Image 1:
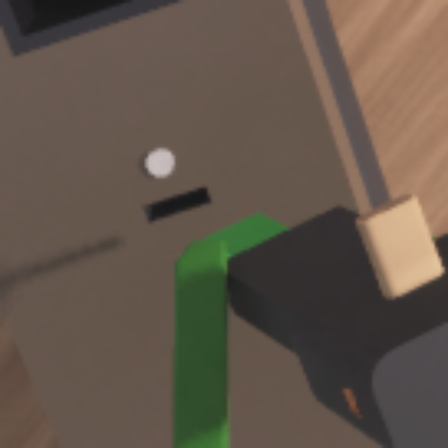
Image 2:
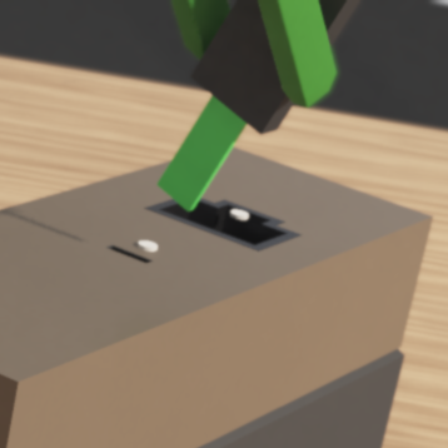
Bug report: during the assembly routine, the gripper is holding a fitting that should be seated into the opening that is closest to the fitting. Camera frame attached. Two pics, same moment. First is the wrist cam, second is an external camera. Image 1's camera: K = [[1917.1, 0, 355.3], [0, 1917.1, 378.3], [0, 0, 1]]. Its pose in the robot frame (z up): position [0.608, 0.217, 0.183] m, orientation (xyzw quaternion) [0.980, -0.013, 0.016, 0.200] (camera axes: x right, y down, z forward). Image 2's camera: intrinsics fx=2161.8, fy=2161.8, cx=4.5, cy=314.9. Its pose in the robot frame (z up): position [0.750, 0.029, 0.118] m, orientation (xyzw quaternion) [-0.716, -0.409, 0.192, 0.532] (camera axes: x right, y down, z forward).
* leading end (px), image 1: x=232, y=229
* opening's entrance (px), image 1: x=176, y=204
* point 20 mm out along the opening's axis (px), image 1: x=161, y=299
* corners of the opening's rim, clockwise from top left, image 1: x=142, y=207, x=205, y=187, x=210, y=202, x=148, y=222
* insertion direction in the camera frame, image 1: [-0.04, -0.39, 0.92]
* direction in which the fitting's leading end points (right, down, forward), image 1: [-0.36, -0.23, 0.90]
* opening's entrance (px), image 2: x=129, y=253
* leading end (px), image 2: x=174, y=197
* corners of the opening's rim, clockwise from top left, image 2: x=106, y=247, x=112, y=245, x=152, y=260, x=145, y=262
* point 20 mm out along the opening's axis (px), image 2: x=165, y=65
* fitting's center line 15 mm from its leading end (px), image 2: x=250, y=76
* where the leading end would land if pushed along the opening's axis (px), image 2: x=159, y=269
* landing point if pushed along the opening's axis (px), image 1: x=234, y=197
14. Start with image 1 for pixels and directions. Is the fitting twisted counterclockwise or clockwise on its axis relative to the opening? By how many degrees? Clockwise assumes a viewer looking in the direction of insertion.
counterclockwise, 2°
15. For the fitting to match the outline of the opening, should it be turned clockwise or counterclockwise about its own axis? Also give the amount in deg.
clockwise, 2°
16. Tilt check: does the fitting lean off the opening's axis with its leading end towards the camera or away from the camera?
away
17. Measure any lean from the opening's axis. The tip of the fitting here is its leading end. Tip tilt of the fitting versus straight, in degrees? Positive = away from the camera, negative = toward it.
+11°
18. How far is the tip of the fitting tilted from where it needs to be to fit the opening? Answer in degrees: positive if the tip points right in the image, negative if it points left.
-18°
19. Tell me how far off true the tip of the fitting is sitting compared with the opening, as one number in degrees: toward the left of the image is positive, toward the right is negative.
18°
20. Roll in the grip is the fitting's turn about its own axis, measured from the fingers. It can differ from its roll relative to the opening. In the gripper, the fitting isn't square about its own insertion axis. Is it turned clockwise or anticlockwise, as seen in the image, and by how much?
anticlockwise, 20°
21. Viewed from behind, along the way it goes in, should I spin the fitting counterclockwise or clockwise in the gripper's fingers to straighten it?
clockwise
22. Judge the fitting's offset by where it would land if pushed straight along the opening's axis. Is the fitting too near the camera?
Yes
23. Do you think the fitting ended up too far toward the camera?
Yes
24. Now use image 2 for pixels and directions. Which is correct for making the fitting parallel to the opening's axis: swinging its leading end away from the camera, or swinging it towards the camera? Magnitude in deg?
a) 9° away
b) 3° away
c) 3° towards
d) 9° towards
d
